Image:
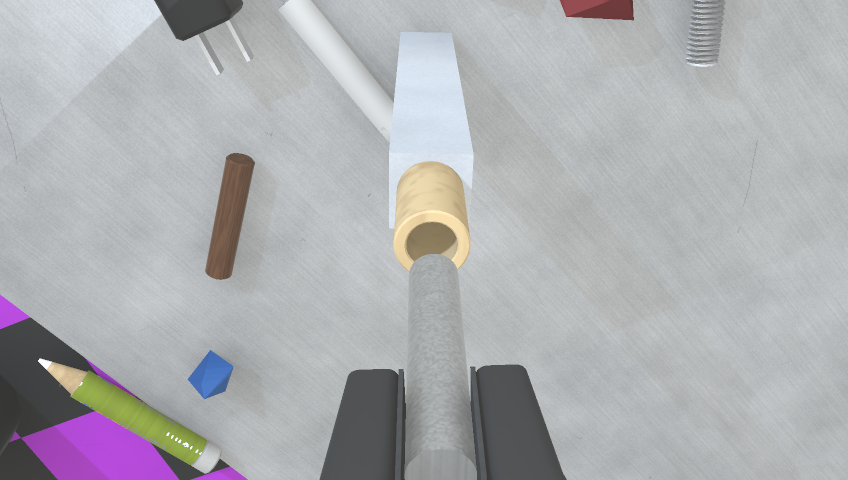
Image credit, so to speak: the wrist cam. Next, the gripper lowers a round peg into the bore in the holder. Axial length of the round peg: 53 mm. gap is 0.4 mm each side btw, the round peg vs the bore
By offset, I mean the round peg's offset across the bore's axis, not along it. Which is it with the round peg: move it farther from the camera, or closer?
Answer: Move it closer to the camera, 2 mm.
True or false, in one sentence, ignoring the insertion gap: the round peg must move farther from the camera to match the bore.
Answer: False, it must not move farther from the camera.
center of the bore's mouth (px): (432, 246)
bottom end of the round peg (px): (433, 275)
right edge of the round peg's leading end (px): (458, 274)
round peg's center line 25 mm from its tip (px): (436, 352)
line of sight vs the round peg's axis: 30.3°
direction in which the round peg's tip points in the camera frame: [-0.01, -0.46, 0.89]
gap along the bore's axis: 8 mm
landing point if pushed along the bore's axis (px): (432, 254)
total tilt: 0.0°
